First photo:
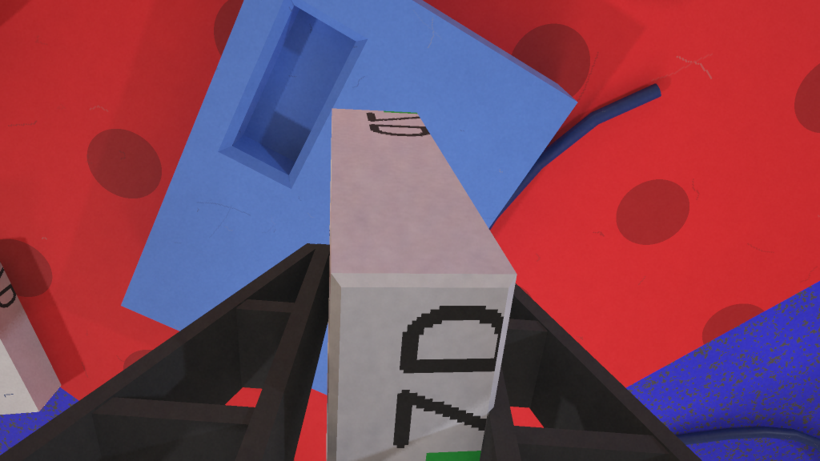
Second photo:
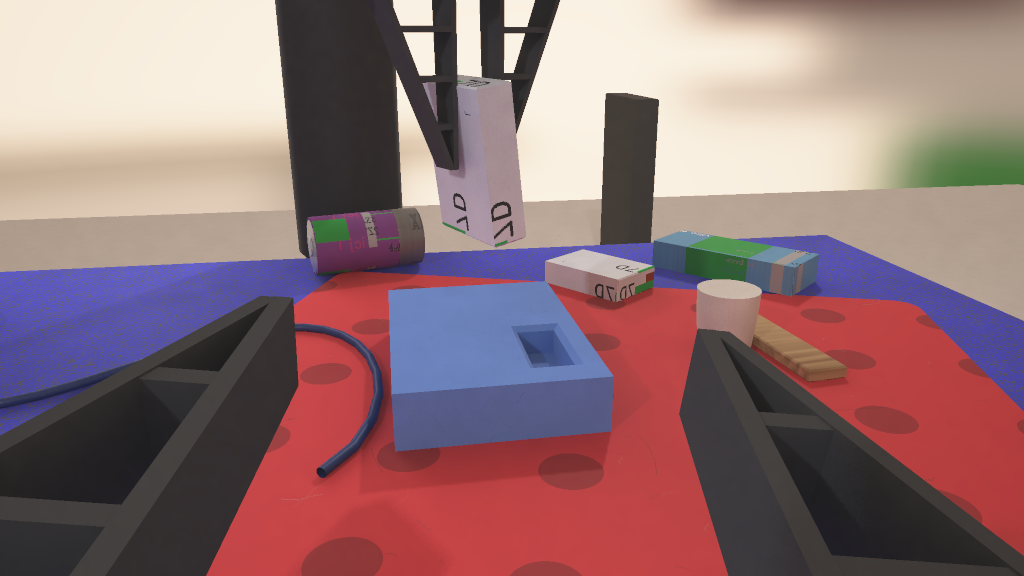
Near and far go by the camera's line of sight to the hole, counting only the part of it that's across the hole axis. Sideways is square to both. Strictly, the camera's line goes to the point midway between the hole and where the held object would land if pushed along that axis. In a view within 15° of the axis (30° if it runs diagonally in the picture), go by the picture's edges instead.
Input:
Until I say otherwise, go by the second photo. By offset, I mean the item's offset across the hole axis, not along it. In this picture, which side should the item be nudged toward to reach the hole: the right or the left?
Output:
It should be nudged toward the right.
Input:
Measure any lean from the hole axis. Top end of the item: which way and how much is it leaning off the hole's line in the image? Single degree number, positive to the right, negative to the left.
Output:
-5°
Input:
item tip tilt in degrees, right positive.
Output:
5
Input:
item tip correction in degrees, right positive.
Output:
-5
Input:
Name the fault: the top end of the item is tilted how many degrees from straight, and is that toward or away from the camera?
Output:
6 degrees toward the camera
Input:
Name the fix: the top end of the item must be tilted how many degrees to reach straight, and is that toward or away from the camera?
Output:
6 degrees away from the camera
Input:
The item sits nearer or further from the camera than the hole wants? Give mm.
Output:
Nearer, 7 mm.
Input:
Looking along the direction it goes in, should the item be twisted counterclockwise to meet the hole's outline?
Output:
No.
